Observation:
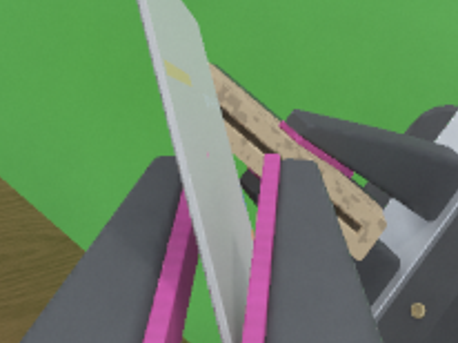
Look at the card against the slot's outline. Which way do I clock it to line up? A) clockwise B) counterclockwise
B
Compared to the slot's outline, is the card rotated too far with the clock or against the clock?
with
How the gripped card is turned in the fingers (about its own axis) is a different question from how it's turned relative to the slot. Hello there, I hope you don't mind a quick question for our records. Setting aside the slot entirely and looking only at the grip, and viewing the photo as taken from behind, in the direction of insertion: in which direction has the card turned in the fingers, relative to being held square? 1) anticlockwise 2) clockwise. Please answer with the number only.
1
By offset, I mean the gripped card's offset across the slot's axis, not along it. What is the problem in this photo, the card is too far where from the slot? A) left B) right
A
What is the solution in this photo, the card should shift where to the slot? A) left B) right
B
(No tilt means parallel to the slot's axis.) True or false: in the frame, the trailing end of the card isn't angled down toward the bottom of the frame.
True
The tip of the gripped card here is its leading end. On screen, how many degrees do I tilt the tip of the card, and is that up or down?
2°, up
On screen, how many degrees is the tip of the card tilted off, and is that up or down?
2°, down
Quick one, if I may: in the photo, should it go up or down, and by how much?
Down, 2 mm
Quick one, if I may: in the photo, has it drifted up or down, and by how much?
Up, 2 mm
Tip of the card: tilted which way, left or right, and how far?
4° to the left
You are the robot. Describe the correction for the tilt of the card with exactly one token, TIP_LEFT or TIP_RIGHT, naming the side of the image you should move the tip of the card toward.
TIP_RIGHT
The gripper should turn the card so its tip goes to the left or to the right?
So the tip goes to the right.
